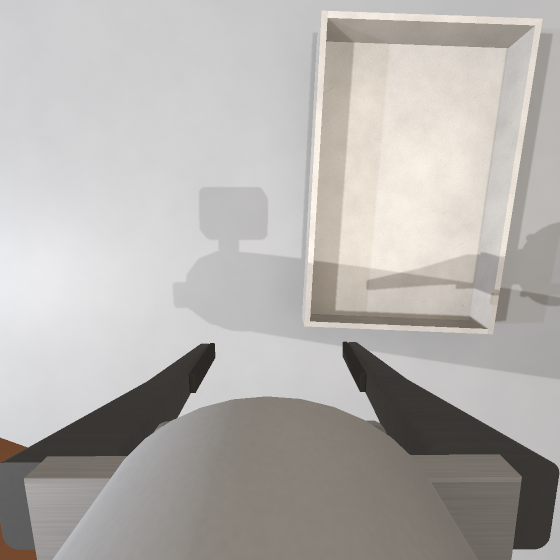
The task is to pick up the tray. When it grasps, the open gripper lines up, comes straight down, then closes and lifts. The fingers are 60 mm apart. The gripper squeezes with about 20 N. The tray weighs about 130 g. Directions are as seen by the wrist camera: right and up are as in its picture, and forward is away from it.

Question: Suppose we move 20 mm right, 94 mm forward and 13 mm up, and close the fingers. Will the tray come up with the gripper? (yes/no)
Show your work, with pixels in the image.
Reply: Open fingertips: [266, 305] and [341, 304]
Their height above the table: 8 mm
Way in: clear.
The fingers overlap it by 17 mm from their tips.
Width at the pads: 4 mm
Once gripped, the pads press on it head-on.
Weight: about 130 g
Center of mass: [402, 189], 116 mm horizontally from the middle of where it's gripped
The pads can hold that.
Answer: yes

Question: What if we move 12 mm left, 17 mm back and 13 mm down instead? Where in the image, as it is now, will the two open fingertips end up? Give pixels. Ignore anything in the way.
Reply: [175, 392] and [321, 391]

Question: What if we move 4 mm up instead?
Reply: [215, 342] and [342, 341]

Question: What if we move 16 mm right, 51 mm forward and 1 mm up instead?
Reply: [257, 329] and [349, 328]

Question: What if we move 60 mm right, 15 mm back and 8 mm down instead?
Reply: [350, 378] and [494, 377]
